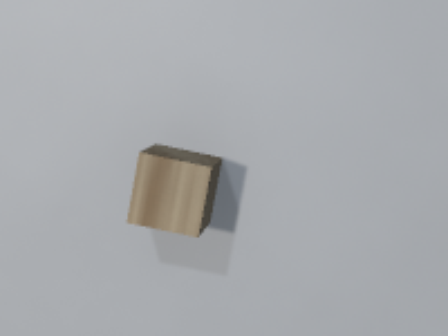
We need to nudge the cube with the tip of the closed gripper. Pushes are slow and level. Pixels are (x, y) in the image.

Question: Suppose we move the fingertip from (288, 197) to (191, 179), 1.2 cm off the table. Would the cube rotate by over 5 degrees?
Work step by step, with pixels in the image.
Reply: In the image, it goes mostly left.
The center of mass is at (176, 189).
The push's line passes above the center of mass.
Pushing left, above the center of mass, turns it counterclockwise.
Answer: Yes
